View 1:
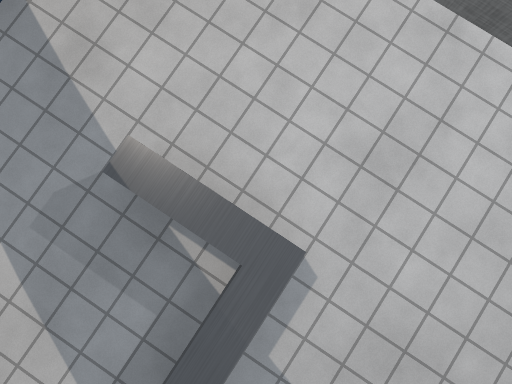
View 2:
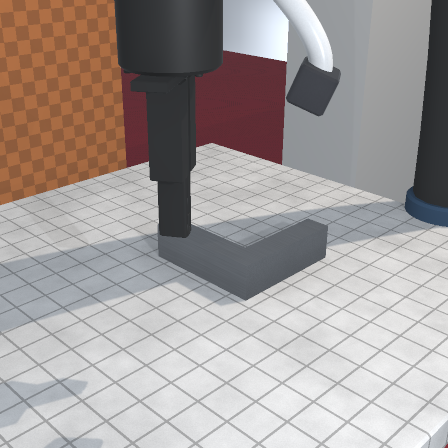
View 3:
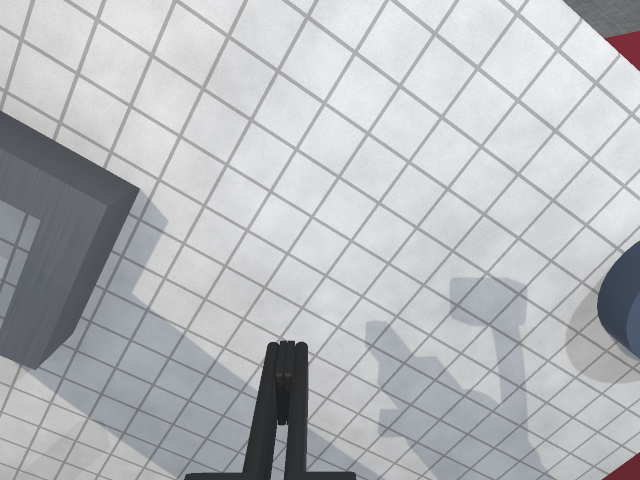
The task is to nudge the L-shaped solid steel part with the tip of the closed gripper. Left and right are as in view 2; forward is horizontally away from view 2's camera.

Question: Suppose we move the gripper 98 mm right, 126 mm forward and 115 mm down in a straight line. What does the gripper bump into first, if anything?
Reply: The L-shaped solid steel part
